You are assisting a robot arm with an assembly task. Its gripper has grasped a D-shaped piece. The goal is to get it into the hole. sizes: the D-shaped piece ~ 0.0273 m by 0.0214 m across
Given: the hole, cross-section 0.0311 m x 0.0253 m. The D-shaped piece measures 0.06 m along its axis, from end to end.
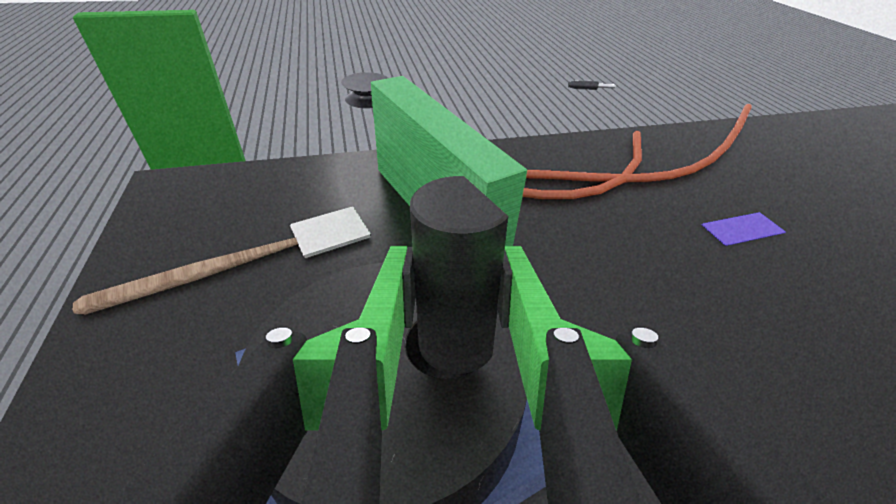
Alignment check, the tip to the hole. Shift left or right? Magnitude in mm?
4 mm left
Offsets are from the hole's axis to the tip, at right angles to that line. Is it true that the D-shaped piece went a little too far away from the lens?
No
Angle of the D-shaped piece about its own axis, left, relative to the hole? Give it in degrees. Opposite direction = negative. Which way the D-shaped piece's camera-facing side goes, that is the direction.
1
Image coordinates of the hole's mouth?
(446, 342)
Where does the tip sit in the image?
(457, 342)
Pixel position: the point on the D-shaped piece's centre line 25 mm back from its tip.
(458, 292)
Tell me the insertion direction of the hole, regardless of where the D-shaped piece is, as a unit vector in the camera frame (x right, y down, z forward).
[0.00, 0.77, 0.63]
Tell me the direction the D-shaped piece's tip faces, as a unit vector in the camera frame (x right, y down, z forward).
[0.00, 0.77, 0.63]
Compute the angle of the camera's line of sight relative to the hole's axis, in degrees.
38
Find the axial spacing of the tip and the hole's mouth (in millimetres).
7
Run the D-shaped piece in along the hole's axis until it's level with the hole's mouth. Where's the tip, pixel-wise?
(456, 354)
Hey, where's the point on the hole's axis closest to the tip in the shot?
(446, 329)
